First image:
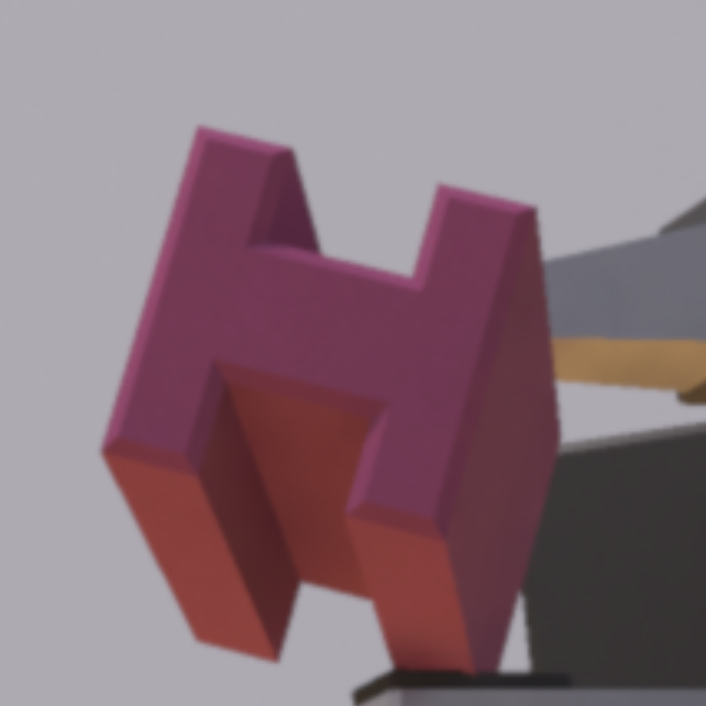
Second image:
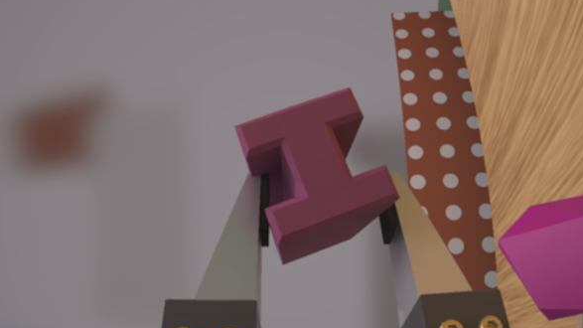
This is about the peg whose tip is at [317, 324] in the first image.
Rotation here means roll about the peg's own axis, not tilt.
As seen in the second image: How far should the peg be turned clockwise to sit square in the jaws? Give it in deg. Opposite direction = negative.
+20
